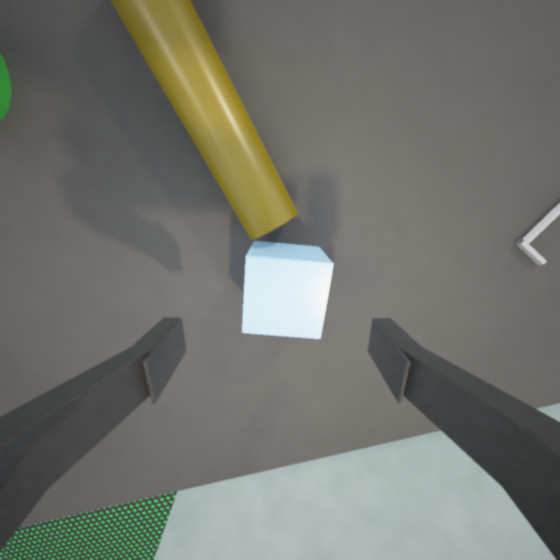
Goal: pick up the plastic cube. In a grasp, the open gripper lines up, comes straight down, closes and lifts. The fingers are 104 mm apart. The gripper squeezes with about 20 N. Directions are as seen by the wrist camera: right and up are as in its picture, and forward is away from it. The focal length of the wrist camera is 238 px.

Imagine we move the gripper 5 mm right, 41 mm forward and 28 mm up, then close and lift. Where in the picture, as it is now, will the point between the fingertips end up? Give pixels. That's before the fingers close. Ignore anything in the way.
(284, 283)

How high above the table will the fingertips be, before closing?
18 mm

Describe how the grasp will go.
It's held firmly, and lifts cleanly.
